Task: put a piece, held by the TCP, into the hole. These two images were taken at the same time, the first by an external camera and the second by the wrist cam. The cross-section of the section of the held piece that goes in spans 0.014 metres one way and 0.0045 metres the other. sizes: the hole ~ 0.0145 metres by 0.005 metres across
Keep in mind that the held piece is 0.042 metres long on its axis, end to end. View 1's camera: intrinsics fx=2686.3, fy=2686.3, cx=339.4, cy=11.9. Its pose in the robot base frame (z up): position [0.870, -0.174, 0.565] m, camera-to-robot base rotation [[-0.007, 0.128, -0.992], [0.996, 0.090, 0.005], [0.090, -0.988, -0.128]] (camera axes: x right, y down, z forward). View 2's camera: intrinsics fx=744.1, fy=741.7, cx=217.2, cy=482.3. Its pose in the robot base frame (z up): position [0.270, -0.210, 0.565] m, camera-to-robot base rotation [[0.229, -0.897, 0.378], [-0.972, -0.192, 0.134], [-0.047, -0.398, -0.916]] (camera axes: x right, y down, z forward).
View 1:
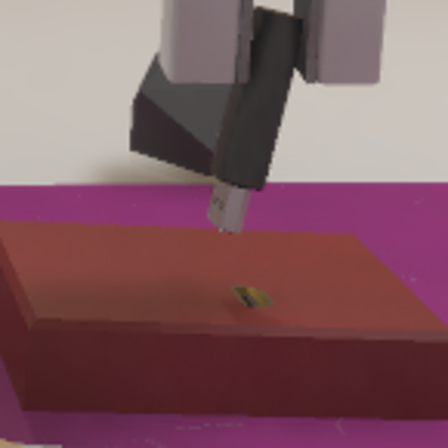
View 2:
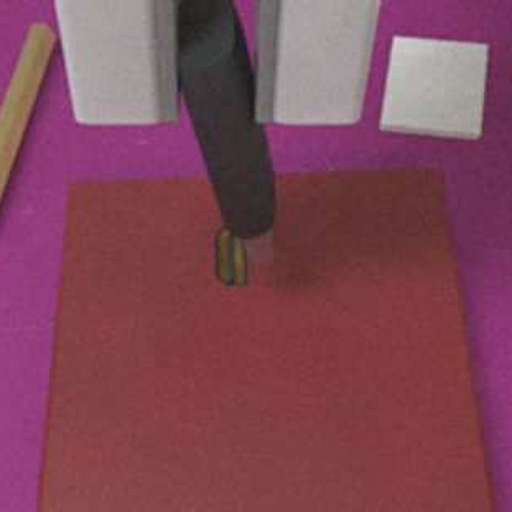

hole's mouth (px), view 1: (252, 296)
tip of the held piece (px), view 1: (224, 226)
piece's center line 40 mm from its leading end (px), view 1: (276, 24)
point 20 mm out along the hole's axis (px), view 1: (261, 193)
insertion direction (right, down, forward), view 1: [-0.09, 0.99, 0.13]
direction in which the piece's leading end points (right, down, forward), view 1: [-0.25, 0.97, 0.04]
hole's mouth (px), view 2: (230, 254)
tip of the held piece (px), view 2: (259, 233)
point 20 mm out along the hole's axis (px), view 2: (227, 178)
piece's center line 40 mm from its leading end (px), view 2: (208, 42)
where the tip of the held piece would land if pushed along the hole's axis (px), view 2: (258, 275)
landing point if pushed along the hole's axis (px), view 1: (219, 288)
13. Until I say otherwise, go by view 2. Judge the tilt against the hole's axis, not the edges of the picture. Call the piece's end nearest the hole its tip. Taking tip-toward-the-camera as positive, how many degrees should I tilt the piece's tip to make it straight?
3 degrees
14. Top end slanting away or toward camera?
toward
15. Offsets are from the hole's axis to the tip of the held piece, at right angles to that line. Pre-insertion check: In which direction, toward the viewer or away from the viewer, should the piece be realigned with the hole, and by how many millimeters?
Away from the viewer, 5.5 mm
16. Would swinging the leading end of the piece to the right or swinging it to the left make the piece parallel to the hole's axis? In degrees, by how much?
left, 10°
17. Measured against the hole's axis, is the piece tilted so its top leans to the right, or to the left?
left
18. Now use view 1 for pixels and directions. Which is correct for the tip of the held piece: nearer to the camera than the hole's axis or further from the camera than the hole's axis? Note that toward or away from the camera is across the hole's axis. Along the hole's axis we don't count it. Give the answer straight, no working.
further
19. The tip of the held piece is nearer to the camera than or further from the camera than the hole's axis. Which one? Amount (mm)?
further, 4.3 mm
